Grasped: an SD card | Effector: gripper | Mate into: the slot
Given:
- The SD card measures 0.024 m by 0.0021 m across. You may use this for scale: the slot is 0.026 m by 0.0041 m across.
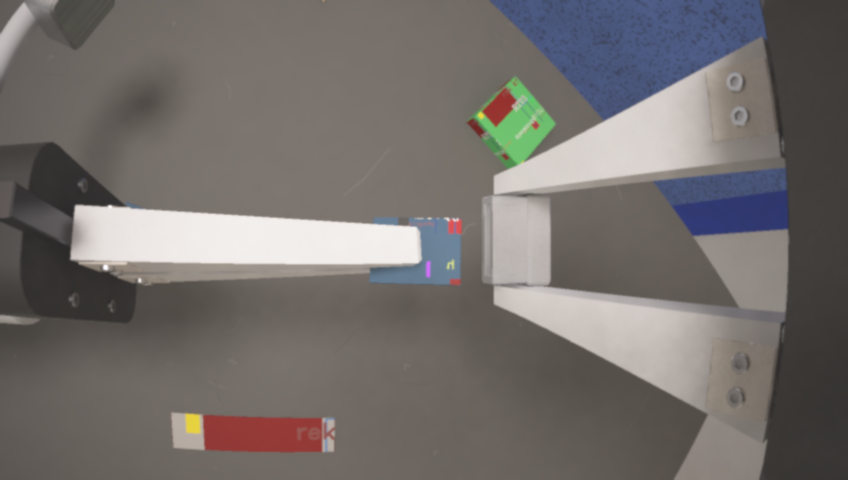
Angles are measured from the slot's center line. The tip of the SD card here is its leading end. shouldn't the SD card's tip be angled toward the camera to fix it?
no
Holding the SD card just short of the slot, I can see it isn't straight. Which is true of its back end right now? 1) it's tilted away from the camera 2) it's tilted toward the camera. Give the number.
1
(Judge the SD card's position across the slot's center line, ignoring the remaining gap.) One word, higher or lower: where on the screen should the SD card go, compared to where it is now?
higher
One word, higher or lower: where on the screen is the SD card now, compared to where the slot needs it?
lower
